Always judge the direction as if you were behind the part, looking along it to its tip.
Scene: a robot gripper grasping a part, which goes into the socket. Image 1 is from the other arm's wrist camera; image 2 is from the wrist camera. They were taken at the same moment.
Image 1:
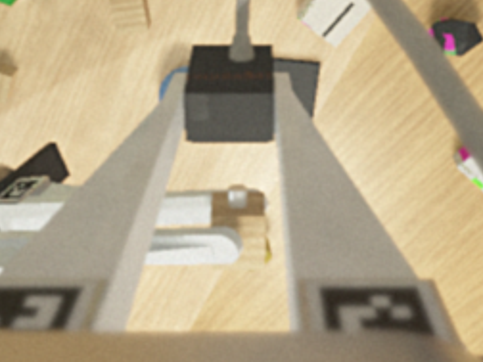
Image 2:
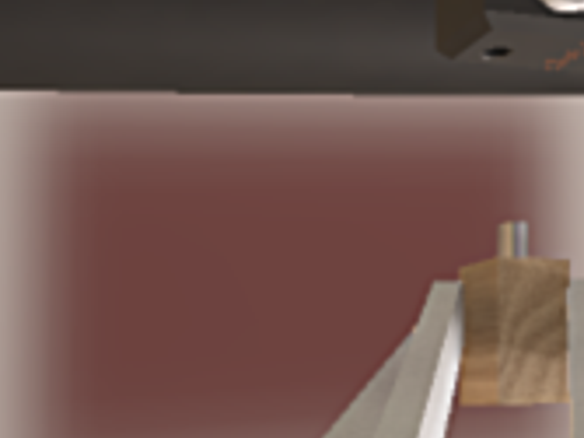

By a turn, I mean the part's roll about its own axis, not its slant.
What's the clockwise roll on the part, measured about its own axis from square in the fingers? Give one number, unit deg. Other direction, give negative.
24
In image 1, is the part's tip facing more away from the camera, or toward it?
Toward
